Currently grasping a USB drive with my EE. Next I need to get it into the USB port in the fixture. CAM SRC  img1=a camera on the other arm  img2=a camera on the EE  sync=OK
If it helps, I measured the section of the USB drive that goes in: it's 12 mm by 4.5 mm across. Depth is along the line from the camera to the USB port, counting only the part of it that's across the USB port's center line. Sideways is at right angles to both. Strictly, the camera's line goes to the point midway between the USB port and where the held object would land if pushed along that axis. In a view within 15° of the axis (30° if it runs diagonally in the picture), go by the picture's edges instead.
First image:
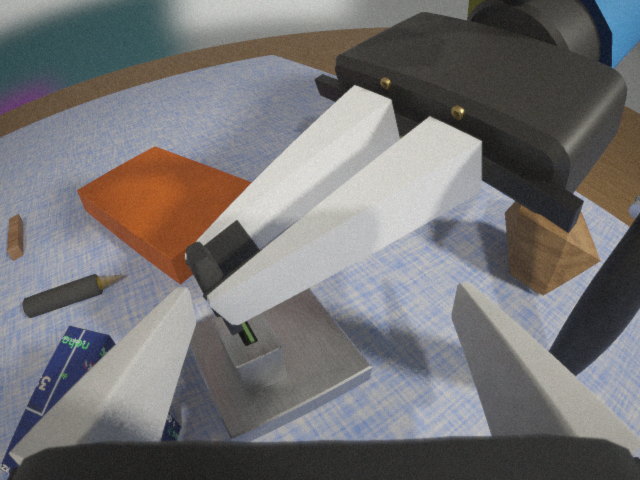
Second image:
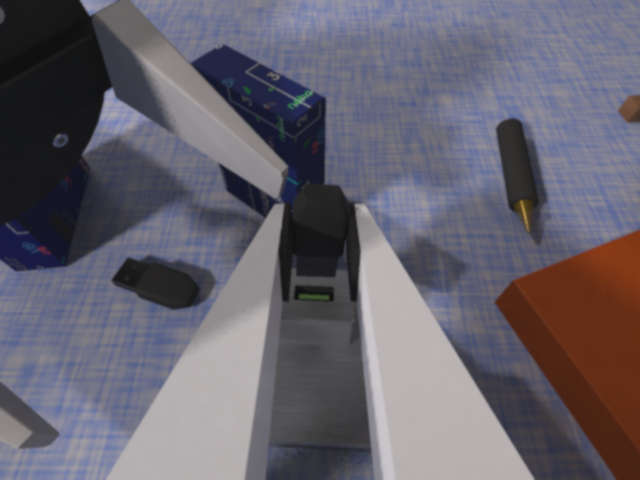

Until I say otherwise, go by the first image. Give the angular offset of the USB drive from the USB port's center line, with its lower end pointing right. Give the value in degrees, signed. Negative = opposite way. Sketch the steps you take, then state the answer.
Lower end at (231, 321)
30 mm back along its center line: (201, 261)
If it were straight, that would be at (213, 259)
The difference has a component of 12.4 px left
At about 3.36 px/mm, that's 12.4 / 3.36 = 3.7 mm
Its rear end leans asin(3.7 / 30) = 7° that way, so its lower end points right
Final answer: 7
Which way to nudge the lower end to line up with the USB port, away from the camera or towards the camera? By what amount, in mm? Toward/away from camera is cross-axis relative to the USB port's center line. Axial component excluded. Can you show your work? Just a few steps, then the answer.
The first image: lower end at (231, 321), USB port at (245, 331)
The second image: lower end at (315, 271), USB port at (314, 293)
Let g be the gap along the axis, d the offset away from the first image's camera, and s the offset to the right in the first image
s ≈ -3.7 mm
In the first image it looks 4.4 mm out along the axis: 0.6 g + 0.8 d + 0.02 s = 4.4
In the second image it looks 0.7 mm across the axis (right is positive): 0.97 d - 0.24 s = 0.7
Solving: g = 7.7 mm, d = -0.2 mm
Final answer: away, 0.2 mm
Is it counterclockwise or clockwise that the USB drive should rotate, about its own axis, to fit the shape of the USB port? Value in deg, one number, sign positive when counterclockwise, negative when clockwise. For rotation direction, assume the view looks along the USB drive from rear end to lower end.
-3
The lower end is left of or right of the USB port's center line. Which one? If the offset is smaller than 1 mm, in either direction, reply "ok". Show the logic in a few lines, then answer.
Lower end at (231, 321), USB port at (245, 331)
Gap along the axis ≈ 7.7 mm
Pushed straight in, it lands at (235, 334)
Its miss has a component of 10.1 px left
Scale that way ≈ 2.7 px/mm
Offset = 10.1 / 2.7 = 3.7 mm
Final answer: left
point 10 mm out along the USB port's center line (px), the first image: (240, 314)
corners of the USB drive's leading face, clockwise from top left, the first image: (219, 314), (230, 308), (244, 329), (232, 336)
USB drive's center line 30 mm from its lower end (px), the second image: (321, 202)
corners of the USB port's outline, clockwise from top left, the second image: (294, 285), (334, 286), (333, 301), (293, 299)
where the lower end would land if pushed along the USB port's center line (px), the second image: (316, 282)
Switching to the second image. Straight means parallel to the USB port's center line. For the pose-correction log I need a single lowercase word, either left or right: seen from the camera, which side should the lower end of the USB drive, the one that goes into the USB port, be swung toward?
right
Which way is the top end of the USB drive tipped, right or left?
It's tipped right.
